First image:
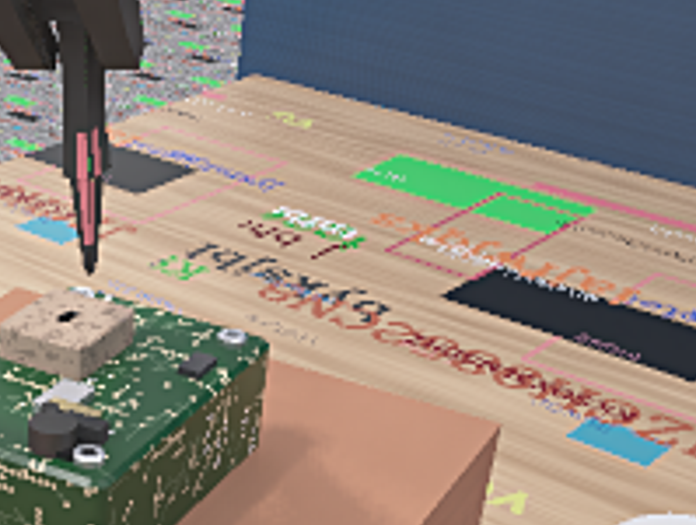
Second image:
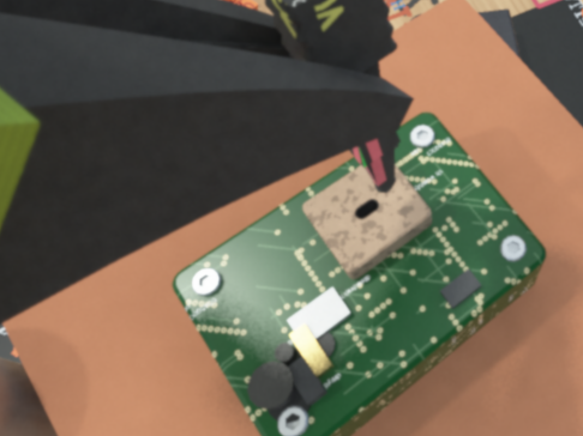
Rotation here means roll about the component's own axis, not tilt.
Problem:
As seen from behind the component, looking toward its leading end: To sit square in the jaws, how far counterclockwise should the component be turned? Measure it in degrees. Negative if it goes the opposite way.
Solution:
12.0

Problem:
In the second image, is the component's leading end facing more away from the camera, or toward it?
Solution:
away

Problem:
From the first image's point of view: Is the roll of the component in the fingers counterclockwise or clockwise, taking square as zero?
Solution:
clockwise

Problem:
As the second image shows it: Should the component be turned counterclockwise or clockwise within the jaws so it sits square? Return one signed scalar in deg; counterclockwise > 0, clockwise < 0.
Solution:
12.0

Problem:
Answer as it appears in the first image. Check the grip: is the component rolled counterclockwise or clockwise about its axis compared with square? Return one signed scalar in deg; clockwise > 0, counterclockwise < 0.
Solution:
12.0
